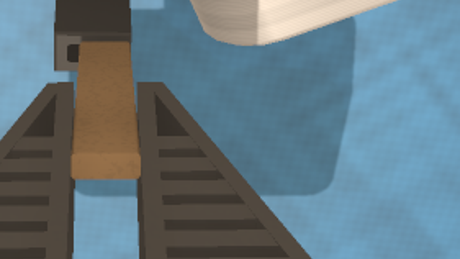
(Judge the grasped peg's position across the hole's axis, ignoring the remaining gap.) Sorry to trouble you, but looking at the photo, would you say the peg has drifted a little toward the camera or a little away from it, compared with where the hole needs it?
toward
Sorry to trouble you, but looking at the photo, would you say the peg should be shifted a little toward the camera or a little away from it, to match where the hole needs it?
away
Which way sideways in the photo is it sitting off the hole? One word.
right
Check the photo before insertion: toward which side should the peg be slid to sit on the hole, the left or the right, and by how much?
The left, 1.9 mm
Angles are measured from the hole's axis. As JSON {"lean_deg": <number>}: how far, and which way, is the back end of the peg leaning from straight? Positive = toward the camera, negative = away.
{"lean_deg": 18.7}
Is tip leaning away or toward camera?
away
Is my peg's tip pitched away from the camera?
Yes.
